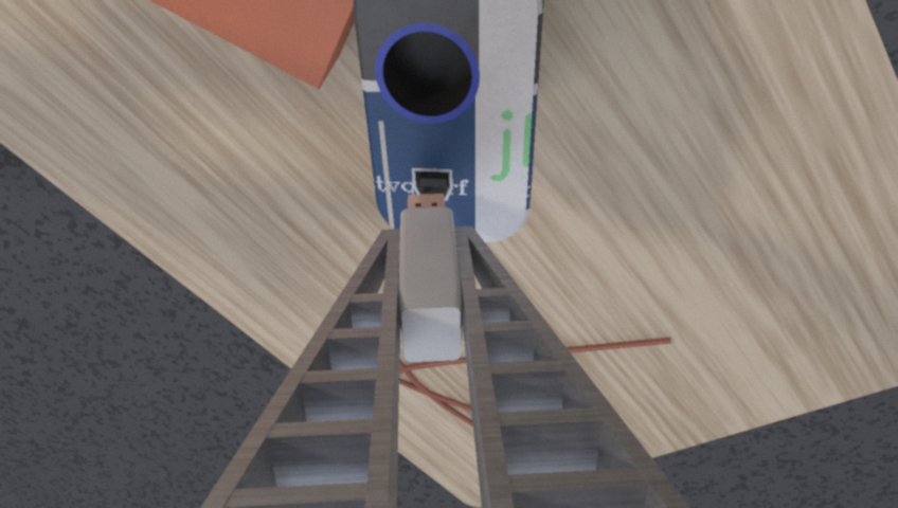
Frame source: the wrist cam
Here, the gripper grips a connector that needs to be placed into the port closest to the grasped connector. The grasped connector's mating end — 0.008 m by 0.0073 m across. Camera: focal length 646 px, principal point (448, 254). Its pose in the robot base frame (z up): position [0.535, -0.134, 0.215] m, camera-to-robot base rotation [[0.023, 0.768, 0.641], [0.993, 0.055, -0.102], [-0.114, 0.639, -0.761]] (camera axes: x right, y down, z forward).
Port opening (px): (432, 184)
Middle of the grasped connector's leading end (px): (426, 208)
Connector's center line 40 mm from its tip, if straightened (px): (395, 338)
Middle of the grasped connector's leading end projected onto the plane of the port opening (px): (432, 184)
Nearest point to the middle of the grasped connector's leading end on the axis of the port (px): (427, 208)
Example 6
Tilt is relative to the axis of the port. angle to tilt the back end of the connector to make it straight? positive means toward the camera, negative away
-12.1°
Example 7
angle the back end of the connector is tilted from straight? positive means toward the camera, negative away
+12.1°
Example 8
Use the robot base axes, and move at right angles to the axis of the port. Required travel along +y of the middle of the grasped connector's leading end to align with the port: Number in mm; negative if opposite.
0
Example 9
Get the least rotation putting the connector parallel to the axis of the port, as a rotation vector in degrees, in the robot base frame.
[9, 10, 0]
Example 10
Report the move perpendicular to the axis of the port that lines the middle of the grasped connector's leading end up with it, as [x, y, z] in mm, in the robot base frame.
[0.0, 0.1, 0.0]
